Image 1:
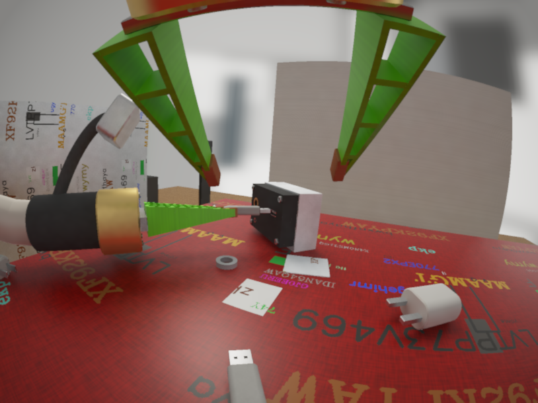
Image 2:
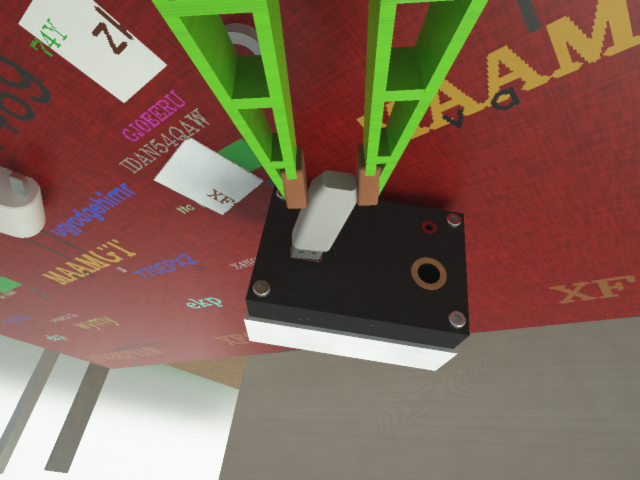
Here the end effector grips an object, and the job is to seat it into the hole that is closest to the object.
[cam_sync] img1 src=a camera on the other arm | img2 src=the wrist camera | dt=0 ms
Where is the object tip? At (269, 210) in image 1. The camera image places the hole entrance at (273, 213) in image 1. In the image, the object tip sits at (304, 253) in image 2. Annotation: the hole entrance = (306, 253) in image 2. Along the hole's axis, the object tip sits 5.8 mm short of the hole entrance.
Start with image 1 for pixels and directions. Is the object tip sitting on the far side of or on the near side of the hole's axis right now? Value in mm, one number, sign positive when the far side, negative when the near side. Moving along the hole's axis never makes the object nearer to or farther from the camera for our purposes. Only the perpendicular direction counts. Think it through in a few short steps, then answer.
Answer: Image 1: tip at (269, 210), hole at (273, 213)
Image 2: tip at (304, 253), hole at (306, 253)
Let g be the gap along the axis, d the offset away from image 1's camera, and s the offset downward in image 1
s ≈ -3.1 mm
In image 1 it looks 4.7 mm out along the axis: 0.9 g + 0.44 d = 4.7
In image 2 it looks -0.7 mm across the axis (right is positive): 0.98 d - 0.19 s = -0.7
Solving: g = 5.9 mm, d = -1.3 mm
So: -1.3
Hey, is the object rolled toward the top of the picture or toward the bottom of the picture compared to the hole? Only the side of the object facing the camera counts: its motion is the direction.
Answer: up
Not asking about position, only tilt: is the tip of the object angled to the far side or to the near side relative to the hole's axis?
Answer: near side
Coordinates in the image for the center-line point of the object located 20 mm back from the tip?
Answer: (251, 210)
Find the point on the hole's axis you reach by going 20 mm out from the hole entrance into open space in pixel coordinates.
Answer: (257, 213)
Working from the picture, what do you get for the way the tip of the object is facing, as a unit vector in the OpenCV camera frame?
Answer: [0.96, 0.02, 0.27]
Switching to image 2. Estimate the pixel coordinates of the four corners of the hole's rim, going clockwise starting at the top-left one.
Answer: (292, 246), (321, 251), (320, 261), (290, 256)
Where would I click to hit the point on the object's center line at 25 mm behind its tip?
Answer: (319, 223)
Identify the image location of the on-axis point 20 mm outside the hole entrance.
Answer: (308, 229)
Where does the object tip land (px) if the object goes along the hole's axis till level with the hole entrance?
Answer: (304, 260)
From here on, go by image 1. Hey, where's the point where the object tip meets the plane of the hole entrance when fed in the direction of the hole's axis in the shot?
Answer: (273, 210)
